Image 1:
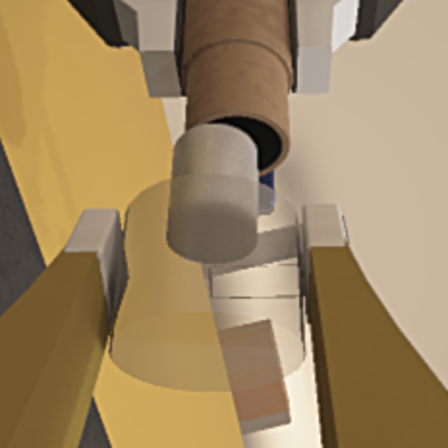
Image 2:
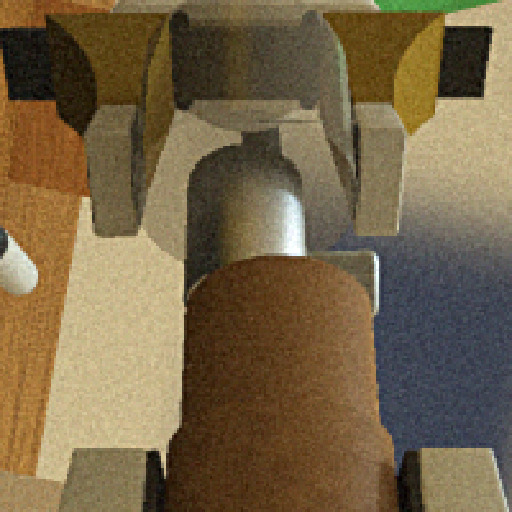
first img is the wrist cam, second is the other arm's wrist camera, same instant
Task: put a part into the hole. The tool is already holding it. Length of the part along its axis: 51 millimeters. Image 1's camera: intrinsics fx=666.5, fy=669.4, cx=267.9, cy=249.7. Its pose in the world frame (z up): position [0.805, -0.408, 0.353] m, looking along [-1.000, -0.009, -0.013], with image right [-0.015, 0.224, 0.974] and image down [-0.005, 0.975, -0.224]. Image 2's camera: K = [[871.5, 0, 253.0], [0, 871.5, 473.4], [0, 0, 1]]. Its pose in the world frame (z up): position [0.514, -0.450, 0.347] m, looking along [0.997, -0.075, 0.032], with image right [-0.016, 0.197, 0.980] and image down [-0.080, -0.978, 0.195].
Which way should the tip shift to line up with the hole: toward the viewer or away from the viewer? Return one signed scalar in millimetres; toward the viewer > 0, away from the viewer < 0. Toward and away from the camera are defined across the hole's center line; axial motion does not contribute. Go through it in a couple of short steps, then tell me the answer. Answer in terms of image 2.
Tip at (245, 305), hole at (277, 315)
Gap along the axis ≈ 8.0 mm
Pushed straight in, it lands at (245, 348)
Its miss has a component of 33.1 px away from the viewer
Scale that way ≈ 4.05 px/mm
Offset = 33.1 / 4.05 = 8.2 mm
=> 8.2

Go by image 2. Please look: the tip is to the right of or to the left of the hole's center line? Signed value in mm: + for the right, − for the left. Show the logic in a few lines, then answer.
Tip at (245, 305), hole at (277, 315)
Gap along the axis ≈ 8.0 mm
Pushed straight in, it lands at (245, 348)
Its miss has a component of 32.5 px to the left
Scale that way ≈ 6.8 px/mm
Offset = 32.5 / 6.8 = 4.8 mm
=> -4.8
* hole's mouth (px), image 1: (237, 147)
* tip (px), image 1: (215, 151)
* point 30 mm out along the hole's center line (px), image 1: (237, 250)
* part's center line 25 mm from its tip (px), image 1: (212, 242)
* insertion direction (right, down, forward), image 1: [-0.02, -0.85, 0.53]
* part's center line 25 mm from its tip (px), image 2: (245, 187)
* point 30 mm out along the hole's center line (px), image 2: (275, 161)
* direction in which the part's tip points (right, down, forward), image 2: [0.01, 0.89, -0.46]
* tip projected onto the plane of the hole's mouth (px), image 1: (215, 125)

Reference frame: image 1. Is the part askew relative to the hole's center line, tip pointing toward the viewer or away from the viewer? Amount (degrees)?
1° away

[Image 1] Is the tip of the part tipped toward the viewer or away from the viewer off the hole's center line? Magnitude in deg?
1° away
